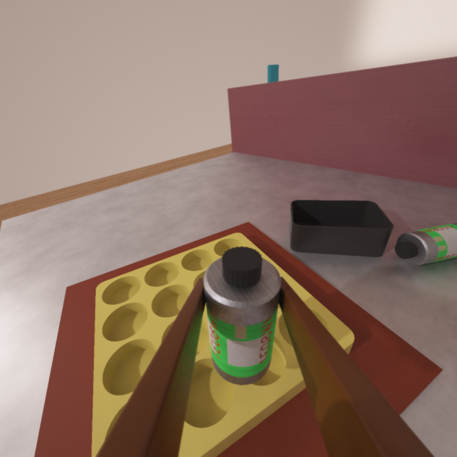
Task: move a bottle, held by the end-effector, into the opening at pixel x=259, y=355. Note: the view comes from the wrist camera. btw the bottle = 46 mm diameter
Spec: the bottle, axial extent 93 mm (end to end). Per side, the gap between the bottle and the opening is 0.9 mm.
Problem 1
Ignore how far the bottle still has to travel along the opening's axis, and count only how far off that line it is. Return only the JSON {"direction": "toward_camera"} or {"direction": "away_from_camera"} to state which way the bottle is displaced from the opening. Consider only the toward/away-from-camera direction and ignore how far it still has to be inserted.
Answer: {"direction": "toward_camera"}
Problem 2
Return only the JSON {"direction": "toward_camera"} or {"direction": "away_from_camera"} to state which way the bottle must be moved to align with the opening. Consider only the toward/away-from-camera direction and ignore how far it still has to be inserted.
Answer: {"direction": "away_from_camera"}
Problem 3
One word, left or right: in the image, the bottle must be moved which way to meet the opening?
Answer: right
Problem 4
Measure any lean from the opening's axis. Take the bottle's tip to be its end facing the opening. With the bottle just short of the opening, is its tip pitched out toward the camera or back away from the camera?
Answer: Out toward the camera
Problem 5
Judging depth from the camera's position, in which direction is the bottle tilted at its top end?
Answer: Away from the camera's position
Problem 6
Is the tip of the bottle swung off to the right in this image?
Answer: No.
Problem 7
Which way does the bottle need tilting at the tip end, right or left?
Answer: Right
